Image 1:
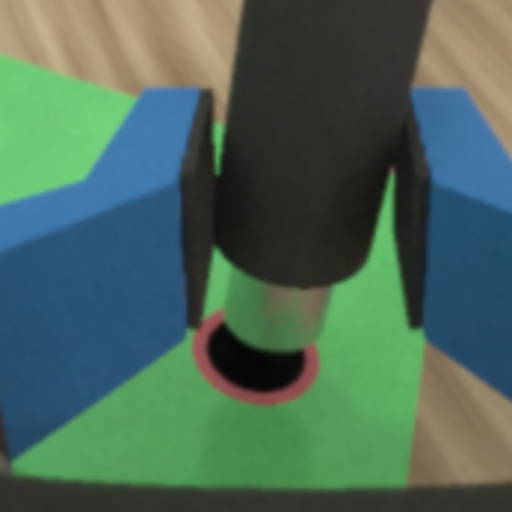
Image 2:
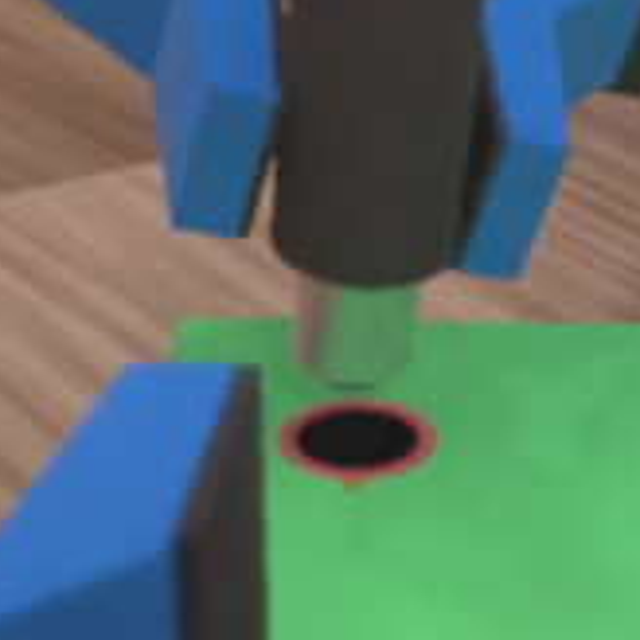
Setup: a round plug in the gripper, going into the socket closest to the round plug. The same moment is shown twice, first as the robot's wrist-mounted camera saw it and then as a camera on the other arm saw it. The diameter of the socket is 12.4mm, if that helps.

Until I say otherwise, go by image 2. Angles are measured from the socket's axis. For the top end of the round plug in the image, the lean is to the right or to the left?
right

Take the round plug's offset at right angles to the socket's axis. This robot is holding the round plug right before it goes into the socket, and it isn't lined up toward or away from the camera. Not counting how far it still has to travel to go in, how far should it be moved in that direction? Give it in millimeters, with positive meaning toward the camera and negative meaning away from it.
+1.3 mm

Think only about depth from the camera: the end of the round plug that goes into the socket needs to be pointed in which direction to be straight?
Toward the camera

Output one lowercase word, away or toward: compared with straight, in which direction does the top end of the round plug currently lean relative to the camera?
toward

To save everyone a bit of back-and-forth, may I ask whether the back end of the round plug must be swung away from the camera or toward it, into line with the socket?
Away

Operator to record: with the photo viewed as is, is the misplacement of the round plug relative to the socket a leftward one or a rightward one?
Leftward

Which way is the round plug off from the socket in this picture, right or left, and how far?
Left, 0.8 mm
